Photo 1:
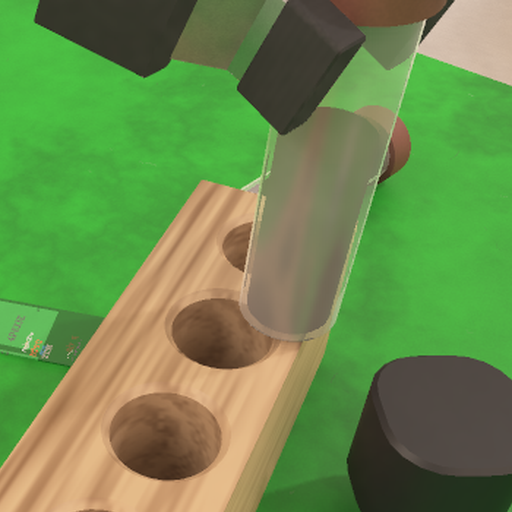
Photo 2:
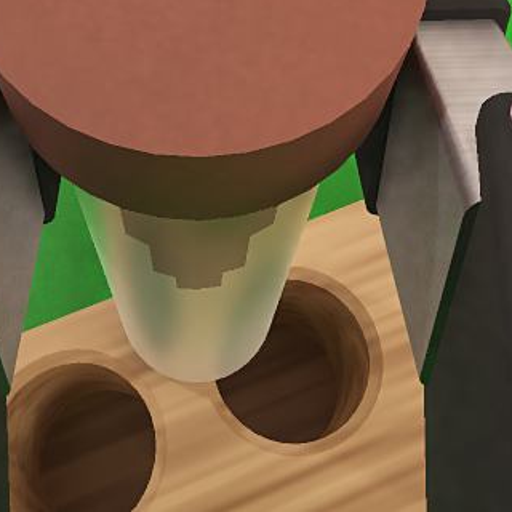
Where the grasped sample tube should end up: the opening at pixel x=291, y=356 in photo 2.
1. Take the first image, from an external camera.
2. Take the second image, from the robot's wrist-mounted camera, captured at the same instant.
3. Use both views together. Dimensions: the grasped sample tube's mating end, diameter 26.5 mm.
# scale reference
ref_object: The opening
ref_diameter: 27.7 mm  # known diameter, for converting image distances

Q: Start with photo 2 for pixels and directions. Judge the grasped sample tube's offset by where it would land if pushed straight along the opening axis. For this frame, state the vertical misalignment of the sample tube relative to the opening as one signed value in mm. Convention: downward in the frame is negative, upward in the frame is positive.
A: +8 mm

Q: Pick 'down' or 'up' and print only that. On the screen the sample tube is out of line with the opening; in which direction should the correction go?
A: down

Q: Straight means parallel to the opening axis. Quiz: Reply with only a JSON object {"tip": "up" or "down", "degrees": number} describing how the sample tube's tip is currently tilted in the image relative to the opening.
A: {"tip": "down", "degrees": 2}

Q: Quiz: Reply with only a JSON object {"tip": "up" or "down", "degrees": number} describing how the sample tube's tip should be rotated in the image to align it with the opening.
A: {"tip": "up", "degrees": 2}

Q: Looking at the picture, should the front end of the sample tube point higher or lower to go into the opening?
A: higher

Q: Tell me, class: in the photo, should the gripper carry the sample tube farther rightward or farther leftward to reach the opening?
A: It should carry it farther rightward.

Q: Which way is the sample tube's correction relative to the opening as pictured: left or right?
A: Right

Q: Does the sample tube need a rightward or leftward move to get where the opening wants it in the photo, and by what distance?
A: Rightward, 16 mm
